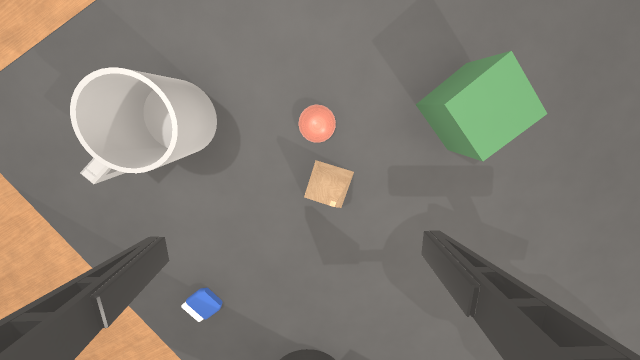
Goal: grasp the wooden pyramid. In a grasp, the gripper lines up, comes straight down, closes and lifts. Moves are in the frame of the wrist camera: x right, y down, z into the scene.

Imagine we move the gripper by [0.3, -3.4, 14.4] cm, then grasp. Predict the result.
A finger catches its edge, and pushes it aside.

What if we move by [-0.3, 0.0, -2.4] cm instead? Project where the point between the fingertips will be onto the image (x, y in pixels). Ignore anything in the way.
[278, 263]

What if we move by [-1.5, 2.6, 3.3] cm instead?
[273, 280]

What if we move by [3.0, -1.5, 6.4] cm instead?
[351, 197]

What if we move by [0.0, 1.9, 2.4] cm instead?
[300, 273]
